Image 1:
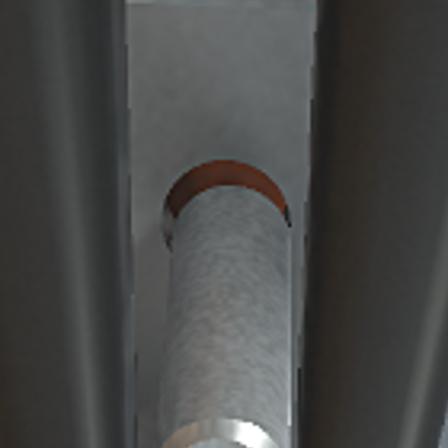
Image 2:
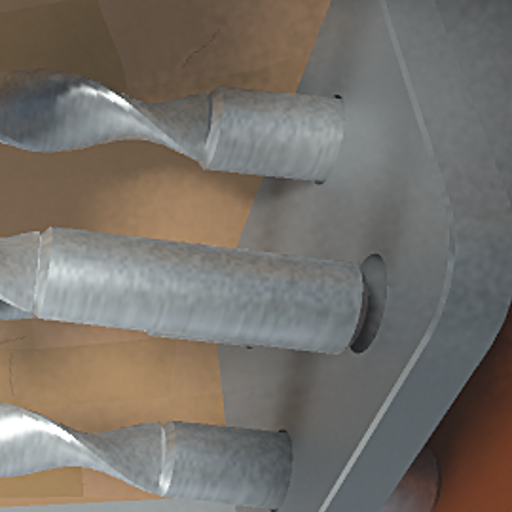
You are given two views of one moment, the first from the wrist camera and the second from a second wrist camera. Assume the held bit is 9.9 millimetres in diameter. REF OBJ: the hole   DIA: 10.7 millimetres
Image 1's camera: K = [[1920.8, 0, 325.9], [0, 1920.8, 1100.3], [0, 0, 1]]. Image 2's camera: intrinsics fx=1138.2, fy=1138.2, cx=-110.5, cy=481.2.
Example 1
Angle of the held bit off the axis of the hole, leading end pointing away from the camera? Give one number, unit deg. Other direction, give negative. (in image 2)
-0.9
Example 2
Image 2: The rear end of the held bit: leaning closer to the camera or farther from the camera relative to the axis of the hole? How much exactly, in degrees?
farther, 0.9 degrees
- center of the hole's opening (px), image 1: x=226, y=223
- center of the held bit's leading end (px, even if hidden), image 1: x=232, y=238
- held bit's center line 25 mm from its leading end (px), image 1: x=224, y=411
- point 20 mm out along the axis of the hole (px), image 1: x=225, y=358
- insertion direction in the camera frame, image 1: [-0.03, -0.79, 0.61]
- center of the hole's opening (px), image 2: x=365, y=303
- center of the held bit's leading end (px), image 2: x=353, y=309
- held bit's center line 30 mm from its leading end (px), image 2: x=76, y=276
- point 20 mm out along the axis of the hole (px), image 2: x=180, y=284
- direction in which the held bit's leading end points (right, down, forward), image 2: [0.99, 0.12, -0.03]
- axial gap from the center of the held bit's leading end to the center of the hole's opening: 1 mm
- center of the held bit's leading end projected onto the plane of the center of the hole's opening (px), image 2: x=364, y=310
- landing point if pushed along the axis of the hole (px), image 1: x=232, y=230
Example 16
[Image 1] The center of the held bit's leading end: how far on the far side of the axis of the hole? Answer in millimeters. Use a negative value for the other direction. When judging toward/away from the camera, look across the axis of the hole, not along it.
+1
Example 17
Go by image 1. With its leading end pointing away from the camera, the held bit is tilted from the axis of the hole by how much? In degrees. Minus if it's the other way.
0.0
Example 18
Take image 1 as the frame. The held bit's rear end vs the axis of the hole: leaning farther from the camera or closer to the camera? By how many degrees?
0.0 degrees
